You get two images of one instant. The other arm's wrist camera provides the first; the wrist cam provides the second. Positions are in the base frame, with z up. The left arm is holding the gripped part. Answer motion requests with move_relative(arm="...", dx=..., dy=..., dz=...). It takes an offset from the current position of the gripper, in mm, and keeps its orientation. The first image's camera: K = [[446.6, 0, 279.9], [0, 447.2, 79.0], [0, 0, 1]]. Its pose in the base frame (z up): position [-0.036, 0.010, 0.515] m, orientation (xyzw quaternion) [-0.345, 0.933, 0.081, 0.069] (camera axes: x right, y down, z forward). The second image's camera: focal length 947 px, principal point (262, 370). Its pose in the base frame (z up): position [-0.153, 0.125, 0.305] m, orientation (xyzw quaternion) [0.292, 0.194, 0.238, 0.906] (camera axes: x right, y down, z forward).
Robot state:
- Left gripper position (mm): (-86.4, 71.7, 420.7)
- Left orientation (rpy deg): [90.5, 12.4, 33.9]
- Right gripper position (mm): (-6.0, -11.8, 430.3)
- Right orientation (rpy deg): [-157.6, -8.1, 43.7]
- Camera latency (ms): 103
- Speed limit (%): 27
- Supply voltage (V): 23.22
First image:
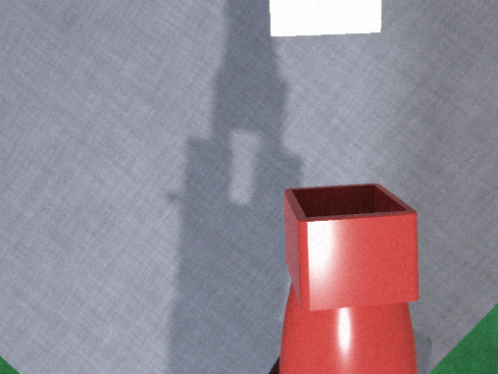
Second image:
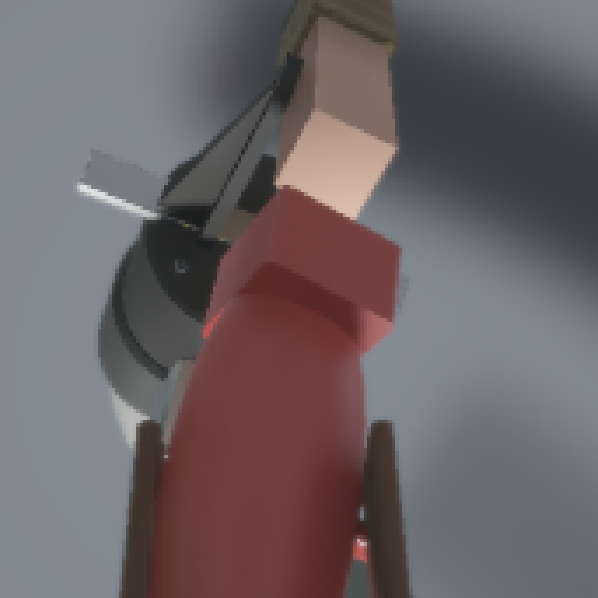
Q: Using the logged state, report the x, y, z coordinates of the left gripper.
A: (-86.4, 71.7, 420.7)
